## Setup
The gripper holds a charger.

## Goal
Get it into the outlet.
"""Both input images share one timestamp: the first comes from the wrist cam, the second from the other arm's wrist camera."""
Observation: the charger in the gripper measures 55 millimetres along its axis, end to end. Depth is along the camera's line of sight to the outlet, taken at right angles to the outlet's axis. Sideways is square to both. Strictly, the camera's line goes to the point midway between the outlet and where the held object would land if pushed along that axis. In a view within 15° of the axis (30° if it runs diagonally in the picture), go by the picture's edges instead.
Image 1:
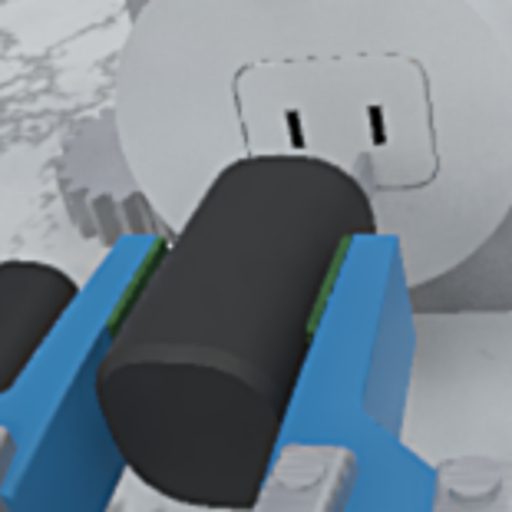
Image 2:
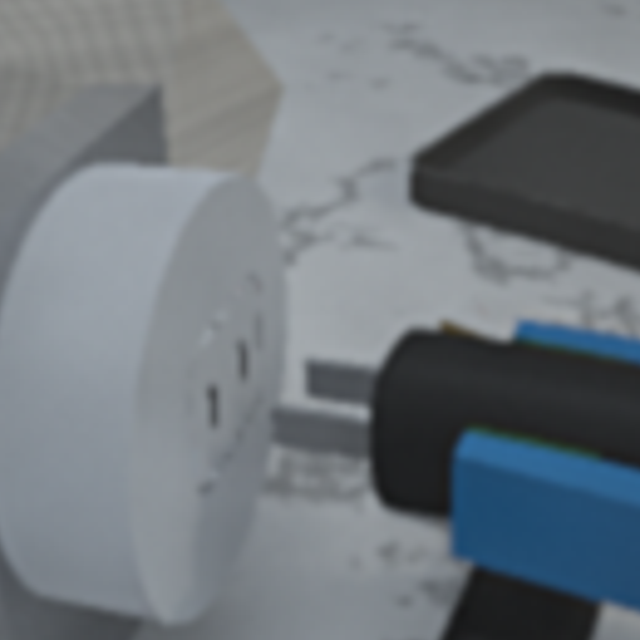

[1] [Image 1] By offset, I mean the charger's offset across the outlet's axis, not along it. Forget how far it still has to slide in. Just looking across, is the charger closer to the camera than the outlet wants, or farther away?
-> farther away
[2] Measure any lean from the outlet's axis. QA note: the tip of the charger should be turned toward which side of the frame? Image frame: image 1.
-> Left
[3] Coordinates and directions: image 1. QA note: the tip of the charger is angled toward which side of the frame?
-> Right
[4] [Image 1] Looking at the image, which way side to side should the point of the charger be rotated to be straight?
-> Left
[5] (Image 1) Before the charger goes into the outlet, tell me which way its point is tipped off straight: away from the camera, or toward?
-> Away
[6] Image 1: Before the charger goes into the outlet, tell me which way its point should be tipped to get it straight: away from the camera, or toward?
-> Toward
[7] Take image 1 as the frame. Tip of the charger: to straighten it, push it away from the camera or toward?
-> Toward
